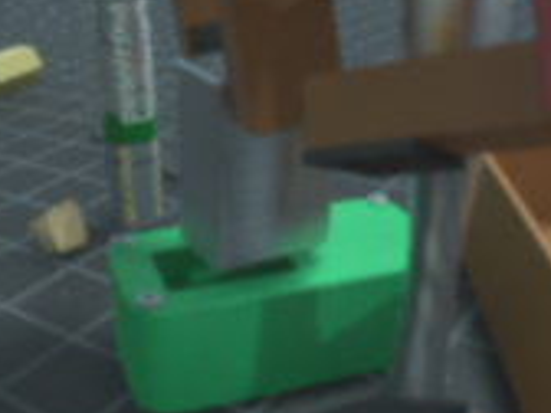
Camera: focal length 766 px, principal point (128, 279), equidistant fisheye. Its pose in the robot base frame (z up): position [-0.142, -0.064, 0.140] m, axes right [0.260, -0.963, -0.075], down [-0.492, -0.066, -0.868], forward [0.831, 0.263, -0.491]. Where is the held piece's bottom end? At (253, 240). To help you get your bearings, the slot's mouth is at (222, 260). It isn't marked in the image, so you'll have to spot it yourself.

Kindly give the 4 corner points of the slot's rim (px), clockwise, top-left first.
(147, 252), (268, 232), (300, 270), (168, 293)

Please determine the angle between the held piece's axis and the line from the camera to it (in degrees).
61.4

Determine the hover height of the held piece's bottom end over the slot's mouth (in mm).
4.8

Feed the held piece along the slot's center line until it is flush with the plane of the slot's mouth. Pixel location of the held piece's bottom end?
(253, 255)

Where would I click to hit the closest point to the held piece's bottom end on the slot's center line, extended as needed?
(221, 246)

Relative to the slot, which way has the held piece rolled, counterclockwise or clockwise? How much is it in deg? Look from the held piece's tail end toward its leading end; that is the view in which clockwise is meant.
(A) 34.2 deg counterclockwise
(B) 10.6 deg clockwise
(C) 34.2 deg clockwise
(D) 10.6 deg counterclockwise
D

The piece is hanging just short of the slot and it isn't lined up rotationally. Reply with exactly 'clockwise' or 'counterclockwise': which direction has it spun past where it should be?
counterclockwise

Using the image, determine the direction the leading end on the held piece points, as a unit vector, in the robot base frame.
[0.03, 0.03, -1.00]

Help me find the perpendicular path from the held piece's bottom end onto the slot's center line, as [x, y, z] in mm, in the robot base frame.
[-4.4, 8.8, 0.0]

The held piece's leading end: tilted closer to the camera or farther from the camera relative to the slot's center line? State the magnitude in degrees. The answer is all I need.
1.7 deg farther

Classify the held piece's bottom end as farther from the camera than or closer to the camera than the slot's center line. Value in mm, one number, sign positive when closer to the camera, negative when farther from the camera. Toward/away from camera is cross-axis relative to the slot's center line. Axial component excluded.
-3.1

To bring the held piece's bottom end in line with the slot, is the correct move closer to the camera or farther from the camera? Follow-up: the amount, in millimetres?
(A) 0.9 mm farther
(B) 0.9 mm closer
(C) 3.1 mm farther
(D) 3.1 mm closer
D

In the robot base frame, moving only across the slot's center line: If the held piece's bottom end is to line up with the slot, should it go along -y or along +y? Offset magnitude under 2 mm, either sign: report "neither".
+y

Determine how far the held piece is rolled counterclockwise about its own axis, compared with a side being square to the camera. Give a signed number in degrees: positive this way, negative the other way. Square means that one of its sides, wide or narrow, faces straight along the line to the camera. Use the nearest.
31.7

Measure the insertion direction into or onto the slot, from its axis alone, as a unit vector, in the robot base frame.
[0.00, 0.00, -1.00]

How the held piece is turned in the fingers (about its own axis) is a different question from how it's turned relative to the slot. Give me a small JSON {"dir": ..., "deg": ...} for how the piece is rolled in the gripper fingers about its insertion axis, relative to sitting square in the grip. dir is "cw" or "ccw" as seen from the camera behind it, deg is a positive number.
{"dir": "ccw", "deg": 10.6}

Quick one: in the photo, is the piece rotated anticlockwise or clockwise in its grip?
It's rotated anticlockwise in its grip.

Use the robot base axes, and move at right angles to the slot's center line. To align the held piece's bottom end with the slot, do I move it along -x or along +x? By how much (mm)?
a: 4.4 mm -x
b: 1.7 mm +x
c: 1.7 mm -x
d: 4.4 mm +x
a
